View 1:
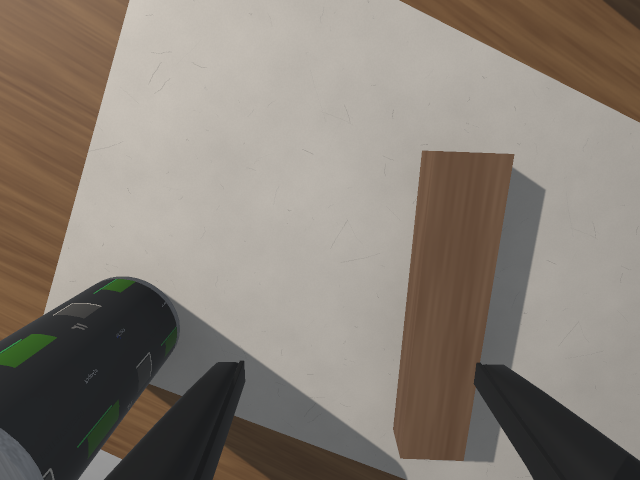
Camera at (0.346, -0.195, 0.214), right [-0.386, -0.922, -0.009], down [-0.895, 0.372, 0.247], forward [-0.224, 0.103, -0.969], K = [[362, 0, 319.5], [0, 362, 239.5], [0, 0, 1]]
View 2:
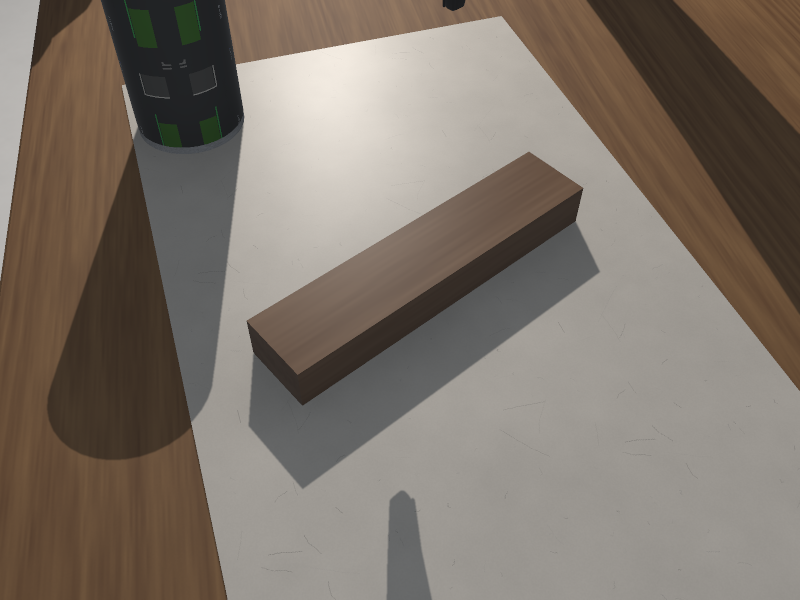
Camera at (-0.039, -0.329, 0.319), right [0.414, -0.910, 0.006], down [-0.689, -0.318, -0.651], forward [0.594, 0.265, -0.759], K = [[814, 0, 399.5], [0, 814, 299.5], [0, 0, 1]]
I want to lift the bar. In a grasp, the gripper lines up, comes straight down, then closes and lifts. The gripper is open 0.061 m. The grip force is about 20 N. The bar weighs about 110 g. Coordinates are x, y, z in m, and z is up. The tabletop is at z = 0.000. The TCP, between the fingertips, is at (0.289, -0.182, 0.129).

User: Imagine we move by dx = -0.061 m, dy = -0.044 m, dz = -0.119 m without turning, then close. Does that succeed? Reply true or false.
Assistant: true

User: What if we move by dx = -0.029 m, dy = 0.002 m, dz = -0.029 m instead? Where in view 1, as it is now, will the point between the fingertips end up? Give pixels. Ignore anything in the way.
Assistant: (375, 392)

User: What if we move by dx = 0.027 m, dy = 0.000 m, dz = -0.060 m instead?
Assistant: (321, 229)
